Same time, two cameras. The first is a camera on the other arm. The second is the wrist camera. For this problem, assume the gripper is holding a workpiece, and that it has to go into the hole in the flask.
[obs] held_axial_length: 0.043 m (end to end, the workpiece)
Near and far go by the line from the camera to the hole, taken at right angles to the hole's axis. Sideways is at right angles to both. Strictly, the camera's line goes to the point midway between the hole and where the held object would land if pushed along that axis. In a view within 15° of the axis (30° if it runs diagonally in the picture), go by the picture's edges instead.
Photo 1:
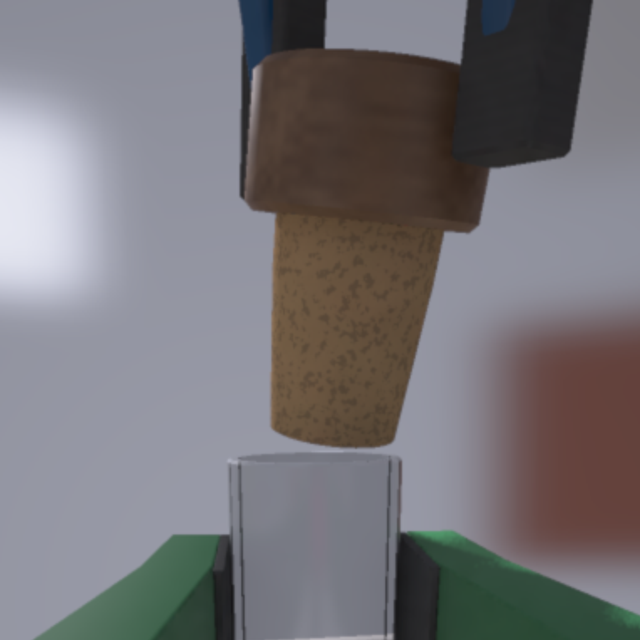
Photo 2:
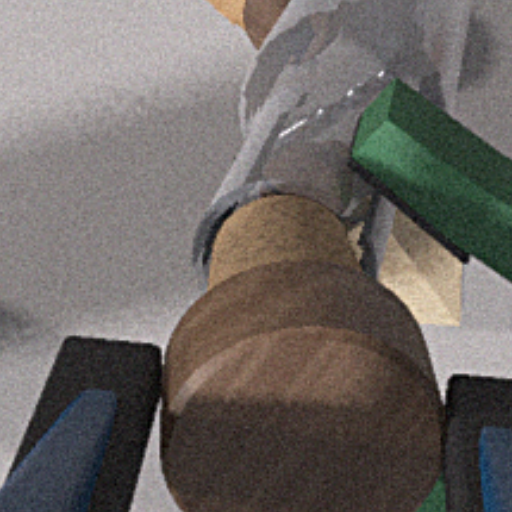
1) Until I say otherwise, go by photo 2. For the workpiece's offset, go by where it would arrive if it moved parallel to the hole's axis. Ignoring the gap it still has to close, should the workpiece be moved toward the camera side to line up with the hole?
No

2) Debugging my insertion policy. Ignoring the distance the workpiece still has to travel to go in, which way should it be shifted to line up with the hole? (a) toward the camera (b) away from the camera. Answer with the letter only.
b

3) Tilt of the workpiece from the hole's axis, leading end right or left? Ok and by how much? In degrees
Left, 13.4°

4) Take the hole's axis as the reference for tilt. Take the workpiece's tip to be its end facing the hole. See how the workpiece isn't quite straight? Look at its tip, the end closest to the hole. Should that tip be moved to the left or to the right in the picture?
Right

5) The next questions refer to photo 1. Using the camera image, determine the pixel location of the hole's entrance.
(314, 457)

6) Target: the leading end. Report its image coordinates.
(332, 430)

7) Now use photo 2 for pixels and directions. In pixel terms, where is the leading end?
(282, 258)

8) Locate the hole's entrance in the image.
(284, 268)

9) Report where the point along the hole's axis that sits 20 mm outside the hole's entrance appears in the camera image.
(256, 339)

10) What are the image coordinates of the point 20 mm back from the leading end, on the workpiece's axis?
(292, 338)

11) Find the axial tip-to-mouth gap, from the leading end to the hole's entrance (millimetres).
4 mm

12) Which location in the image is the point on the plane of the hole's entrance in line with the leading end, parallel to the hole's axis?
(287, 247)

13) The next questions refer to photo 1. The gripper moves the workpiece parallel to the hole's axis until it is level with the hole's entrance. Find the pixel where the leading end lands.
(332, 456)
